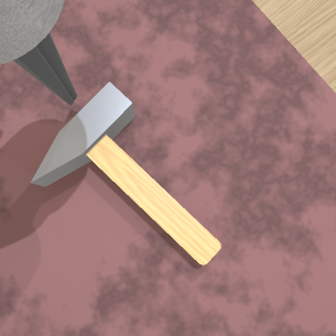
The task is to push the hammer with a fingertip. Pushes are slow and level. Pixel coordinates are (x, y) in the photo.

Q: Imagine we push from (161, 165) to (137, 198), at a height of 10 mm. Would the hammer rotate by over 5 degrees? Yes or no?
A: Yes
